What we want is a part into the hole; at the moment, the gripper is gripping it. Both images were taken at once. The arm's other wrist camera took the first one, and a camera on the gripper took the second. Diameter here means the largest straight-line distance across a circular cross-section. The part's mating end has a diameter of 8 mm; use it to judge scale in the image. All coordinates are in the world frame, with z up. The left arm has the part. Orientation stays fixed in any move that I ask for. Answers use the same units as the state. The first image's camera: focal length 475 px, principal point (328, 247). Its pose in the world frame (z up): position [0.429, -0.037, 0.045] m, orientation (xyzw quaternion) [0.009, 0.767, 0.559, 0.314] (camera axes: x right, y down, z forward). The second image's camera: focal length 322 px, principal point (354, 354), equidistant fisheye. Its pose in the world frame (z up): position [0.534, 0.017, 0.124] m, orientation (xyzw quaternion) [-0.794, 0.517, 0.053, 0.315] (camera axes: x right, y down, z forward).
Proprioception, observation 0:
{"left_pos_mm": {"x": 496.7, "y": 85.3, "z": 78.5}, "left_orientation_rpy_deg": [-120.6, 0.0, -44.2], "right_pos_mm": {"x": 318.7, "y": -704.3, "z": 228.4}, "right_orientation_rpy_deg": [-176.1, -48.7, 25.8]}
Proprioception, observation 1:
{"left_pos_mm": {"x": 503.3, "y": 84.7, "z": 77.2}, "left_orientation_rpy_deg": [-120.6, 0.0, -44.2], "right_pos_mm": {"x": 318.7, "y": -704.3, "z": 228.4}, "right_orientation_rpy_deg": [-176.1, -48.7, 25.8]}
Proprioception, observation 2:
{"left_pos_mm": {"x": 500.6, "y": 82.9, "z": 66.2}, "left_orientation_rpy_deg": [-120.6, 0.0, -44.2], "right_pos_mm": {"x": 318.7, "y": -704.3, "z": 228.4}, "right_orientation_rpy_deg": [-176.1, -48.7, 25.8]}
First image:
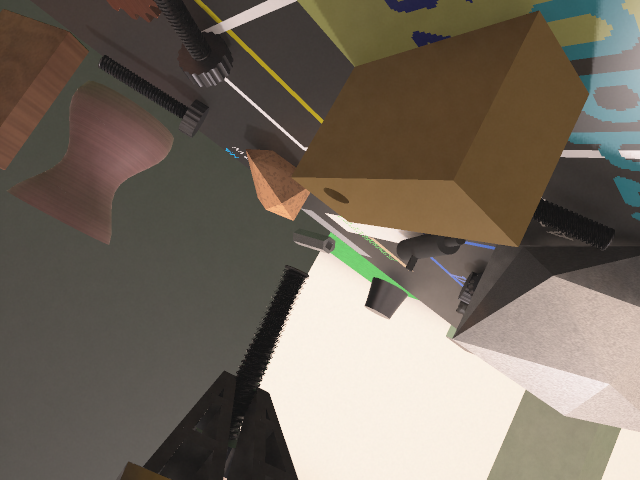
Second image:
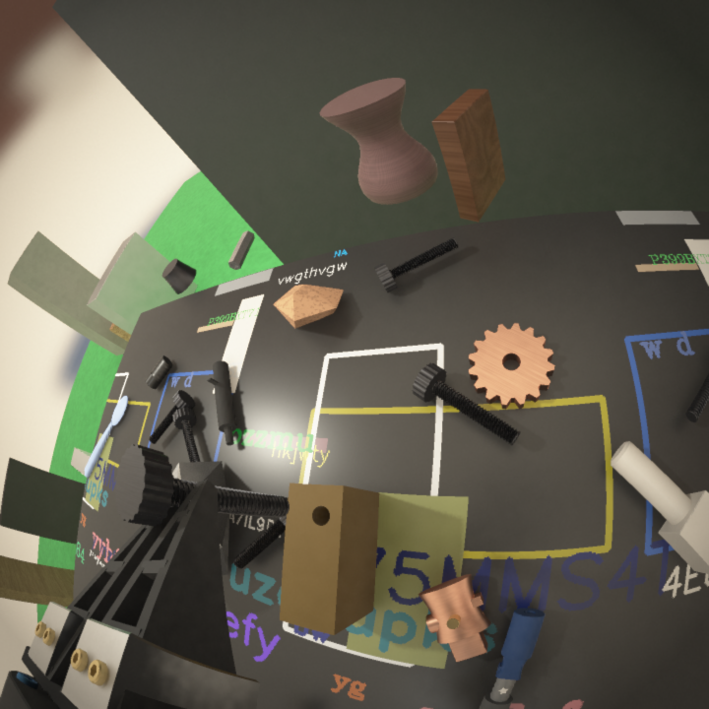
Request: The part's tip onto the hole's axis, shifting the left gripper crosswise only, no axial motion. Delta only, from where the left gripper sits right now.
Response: {"x": -1.0, "y": -2.9, "z": 0.0}
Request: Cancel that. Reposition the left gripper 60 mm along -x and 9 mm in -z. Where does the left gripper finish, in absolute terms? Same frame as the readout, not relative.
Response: {"x": 440.6, "y": 82.9, "z": 57.2}
